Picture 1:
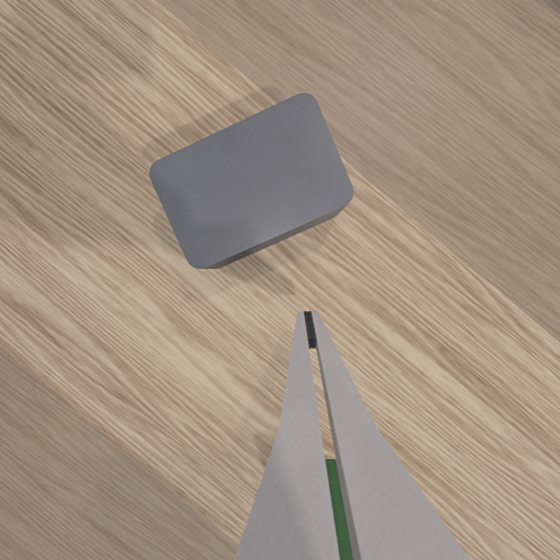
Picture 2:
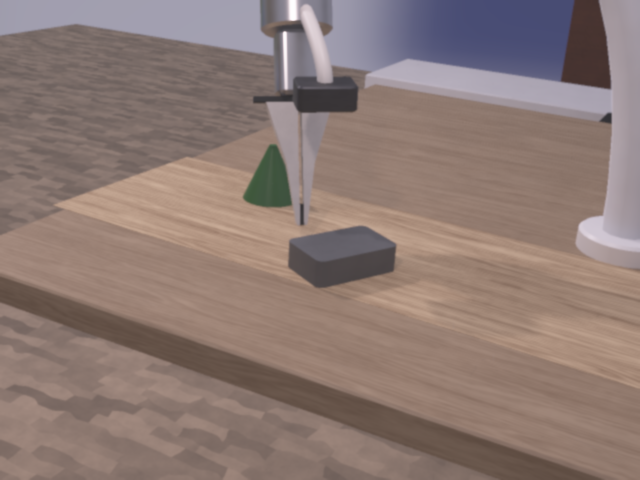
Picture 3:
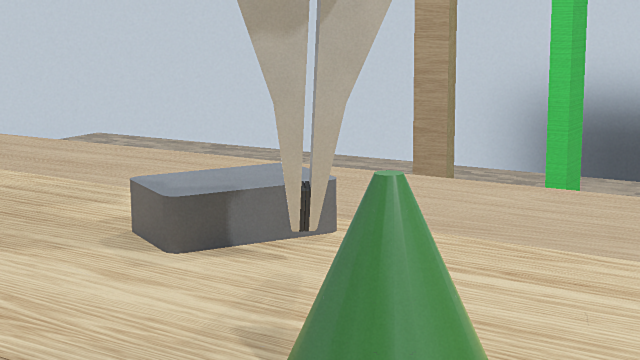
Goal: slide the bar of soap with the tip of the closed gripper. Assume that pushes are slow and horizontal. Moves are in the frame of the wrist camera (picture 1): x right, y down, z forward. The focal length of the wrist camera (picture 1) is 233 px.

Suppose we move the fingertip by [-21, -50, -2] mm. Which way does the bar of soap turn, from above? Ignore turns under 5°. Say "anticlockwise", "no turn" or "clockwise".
no turn

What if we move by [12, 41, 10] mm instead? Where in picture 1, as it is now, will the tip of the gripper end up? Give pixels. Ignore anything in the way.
[326, 386]
